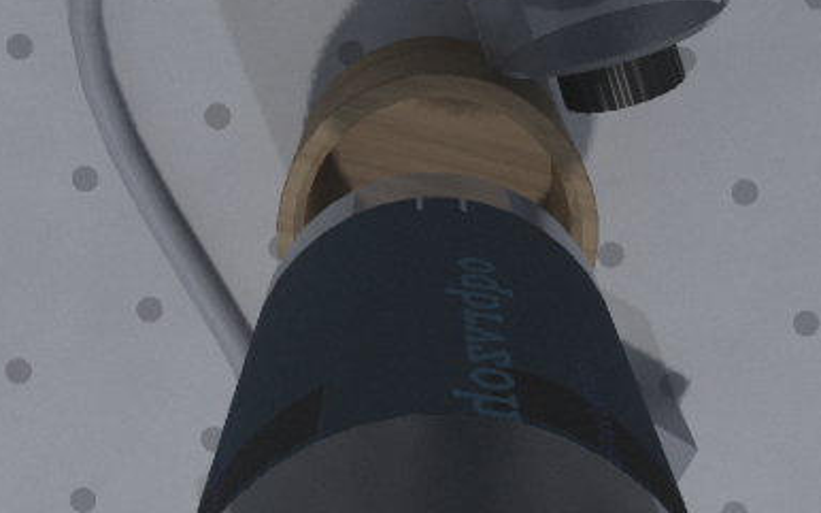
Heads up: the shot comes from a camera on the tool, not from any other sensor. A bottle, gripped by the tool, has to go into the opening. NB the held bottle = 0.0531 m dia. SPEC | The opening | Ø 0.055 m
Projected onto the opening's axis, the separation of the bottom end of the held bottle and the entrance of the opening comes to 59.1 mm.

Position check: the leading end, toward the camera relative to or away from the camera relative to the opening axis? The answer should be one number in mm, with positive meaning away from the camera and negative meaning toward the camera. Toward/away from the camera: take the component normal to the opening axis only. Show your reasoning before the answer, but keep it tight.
Leading end at (433, 339), opening at (437, 233)
Gap along the axis ≈ 59.1 mm
Pushed straight in, it lands at (429, 210)
Its miss has a component of 23.1 px toward the camera
Scale that way ≈ 4.85 px/mm
Offset = 23.1 / 4.85 = 4.8 mm
Final answer: -4.8

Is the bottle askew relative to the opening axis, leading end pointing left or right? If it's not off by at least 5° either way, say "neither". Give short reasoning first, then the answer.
Leading end at (433, 339)
30 mm back along its center line: (437, 443)
If it were straight, that would be at (437, 443)
The difference has a component of 0.0 px right
At about 7.86 px/mm, that's 0.0 / 7.86 = 0.0 mm
Its rear end leans asin(0.0 / 30) = 0° that way
Final answer: neither

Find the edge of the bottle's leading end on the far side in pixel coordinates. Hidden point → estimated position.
(440, 495)

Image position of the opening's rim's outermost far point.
(443, 365)

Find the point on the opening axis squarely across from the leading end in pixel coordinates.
(444, 369)

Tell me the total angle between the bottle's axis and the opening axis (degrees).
0°
